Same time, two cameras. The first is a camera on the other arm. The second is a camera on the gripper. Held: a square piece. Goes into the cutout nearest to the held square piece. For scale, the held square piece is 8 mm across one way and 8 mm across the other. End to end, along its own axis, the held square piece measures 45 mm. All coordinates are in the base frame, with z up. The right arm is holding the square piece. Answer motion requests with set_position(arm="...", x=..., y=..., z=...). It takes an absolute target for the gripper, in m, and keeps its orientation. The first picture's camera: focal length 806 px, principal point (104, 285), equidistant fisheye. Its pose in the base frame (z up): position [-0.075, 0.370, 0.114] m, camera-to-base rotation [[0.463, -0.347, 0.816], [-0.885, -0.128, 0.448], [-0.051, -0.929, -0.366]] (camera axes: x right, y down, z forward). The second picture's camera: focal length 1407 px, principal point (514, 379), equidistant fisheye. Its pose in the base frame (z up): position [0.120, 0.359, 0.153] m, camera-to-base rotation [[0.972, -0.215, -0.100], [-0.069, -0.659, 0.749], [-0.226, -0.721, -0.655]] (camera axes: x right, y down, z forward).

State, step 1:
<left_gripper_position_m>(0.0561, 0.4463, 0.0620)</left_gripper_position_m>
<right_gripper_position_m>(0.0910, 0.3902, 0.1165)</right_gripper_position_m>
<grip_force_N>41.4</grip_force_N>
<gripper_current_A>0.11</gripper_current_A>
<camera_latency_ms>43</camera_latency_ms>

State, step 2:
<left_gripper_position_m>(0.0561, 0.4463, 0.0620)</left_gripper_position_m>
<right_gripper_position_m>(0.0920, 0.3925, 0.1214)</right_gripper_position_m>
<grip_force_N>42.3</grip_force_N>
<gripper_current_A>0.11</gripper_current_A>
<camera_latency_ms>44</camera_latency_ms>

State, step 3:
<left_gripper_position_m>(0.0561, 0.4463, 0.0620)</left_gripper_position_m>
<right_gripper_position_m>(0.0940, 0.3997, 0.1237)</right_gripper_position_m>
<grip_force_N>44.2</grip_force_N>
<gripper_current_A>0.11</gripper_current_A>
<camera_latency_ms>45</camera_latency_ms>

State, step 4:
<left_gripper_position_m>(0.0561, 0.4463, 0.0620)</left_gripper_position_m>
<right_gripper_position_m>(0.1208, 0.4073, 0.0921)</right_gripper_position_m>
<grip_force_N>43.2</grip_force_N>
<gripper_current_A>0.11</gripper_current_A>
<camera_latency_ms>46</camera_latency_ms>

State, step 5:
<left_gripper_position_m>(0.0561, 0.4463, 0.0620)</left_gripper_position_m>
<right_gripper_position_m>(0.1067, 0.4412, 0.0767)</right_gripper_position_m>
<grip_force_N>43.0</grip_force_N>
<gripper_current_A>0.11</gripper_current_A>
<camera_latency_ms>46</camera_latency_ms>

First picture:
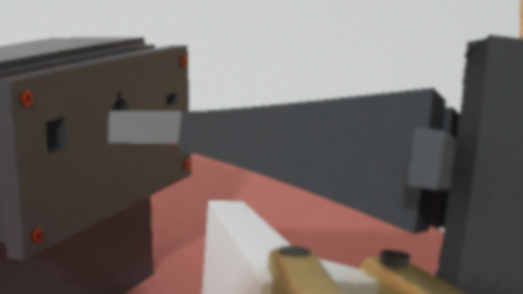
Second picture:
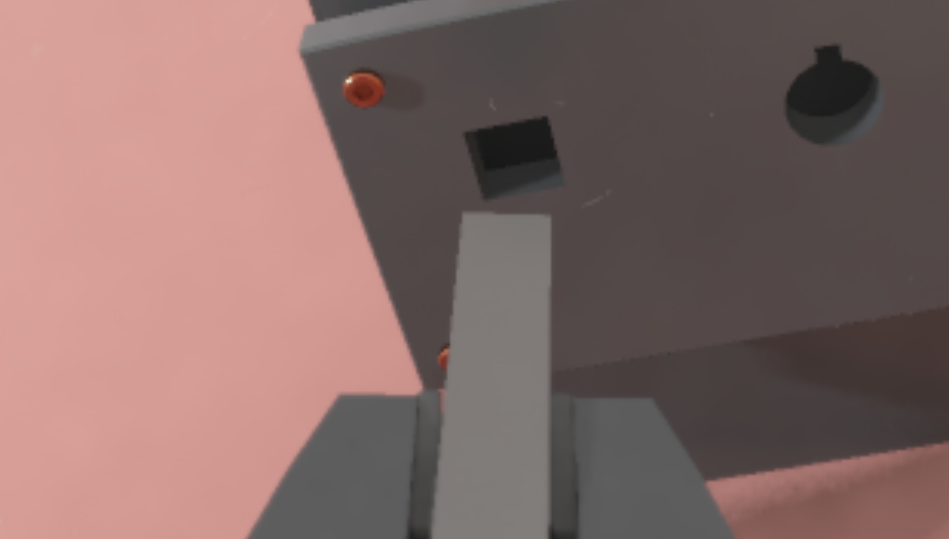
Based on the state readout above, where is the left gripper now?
(0.0561, 0.4463, 0.0620)
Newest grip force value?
43.0 N
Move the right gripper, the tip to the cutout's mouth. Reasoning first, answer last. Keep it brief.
Now at (0.1067, 0.4412, 0.0767)
Move by (0.0016, 0.0197, -0.0030)
x: 0.1067 + 0.0016 = 0.1083
y: 0.4412 + 0.0197 = 0.4609
z: 0.0767 - 0.0030 = 0.0737
Final answer: set_position(arm="right", x=0.1083, y=0.4609, z=0.0737)
